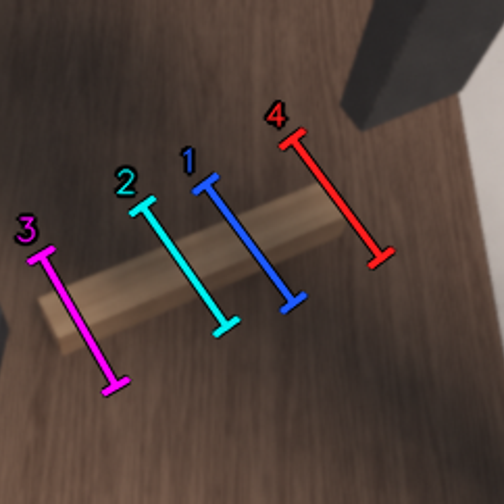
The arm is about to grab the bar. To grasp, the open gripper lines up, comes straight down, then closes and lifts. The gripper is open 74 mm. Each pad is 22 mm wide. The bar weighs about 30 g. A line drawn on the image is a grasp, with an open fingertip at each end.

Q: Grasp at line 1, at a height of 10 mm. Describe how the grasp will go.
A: It's held firmly, and lifts cleanly.
